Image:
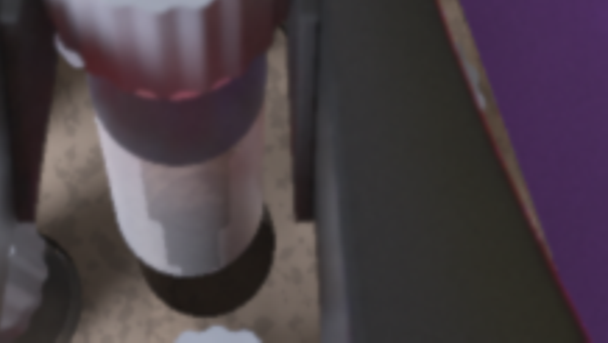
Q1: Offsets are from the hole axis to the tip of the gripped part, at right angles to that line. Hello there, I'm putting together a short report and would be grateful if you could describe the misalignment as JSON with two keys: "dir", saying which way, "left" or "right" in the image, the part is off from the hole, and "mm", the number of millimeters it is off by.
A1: {"dir": "right", "mm": 1.8}
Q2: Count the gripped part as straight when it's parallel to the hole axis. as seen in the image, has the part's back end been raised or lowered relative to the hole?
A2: it's been raised.
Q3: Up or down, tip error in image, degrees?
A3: Down 7°
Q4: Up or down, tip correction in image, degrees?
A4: Up 7°
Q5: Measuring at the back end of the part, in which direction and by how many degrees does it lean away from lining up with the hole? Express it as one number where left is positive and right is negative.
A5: -6°
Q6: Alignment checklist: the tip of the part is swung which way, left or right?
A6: left
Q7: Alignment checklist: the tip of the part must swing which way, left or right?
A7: right
